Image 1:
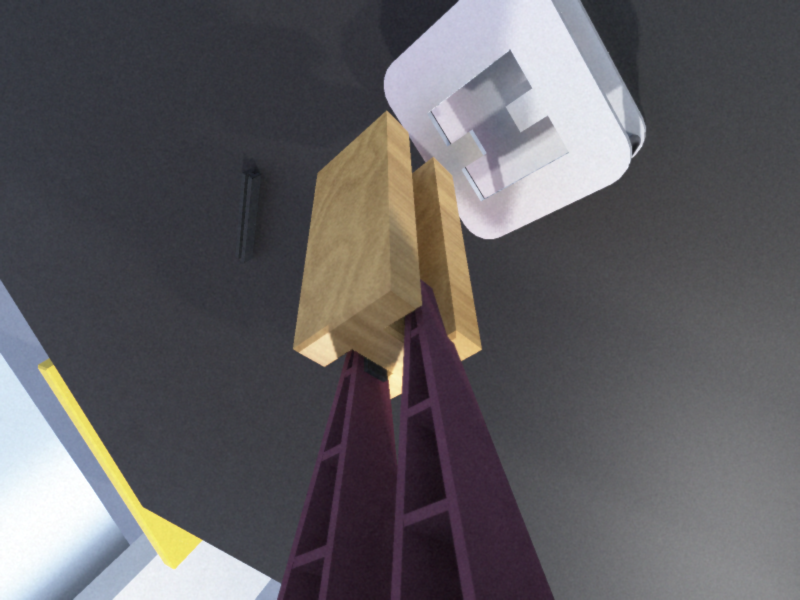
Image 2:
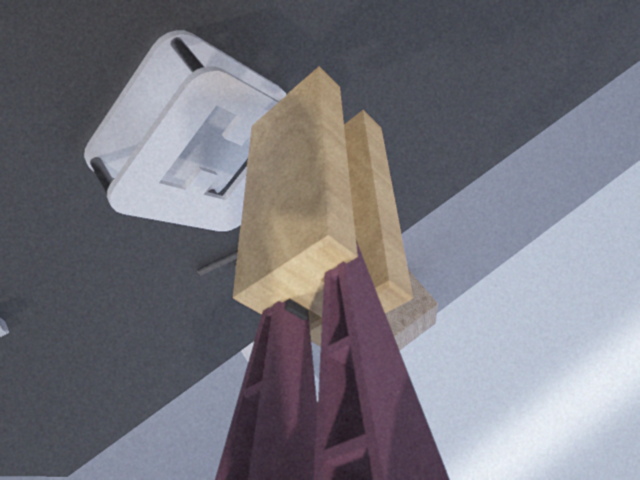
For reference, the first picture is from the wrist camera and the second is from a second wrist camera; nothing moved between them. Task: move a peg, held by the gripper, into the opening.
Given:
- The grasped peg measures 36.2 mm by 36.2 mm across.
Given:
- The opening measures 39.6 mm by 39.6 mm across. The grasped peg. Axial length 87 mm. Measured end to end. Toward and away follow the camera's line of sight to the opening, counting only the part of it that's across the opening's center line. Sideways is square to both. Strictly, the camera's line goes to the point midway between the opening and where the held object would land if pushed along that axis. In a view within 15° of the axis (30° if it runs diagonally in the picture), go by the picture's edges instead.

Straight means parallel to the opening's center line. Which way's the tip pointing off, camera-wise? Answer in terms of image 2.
Away from the camera.
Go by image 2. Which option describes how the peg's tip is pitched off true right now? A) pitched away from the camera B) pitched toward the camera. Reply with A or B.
A
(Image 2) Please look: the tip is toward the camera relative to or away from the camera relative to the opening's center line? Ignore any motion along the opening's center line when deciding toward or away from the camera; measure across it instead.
toward
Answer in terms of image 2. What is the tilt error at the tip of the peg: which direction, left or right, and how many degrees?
Right, 24.4°
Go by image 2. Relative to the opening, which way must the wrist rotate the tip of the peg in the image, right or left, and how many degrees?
Left, 24.4 degrees
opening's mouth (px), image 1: (494, 132)
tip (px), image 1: (385, 172)
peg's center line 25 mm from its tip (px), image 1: (385, 212)
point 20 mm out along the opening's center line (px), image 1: (471, 148)
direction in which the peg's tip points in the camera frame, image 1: [-0.03, -0.73, 0.69]
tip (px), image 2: (316, 124)
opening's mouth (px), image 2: (221, 157)
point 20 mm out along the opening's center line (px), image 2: (245, 189)
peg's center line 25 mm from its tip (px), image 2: (318, 164)
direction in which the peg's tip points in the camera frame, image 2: [-0.03, -0.73, 0.69]
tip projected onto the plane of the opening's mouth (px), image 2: (290, 96)
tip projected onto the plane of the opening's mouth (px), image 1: (410, 156)
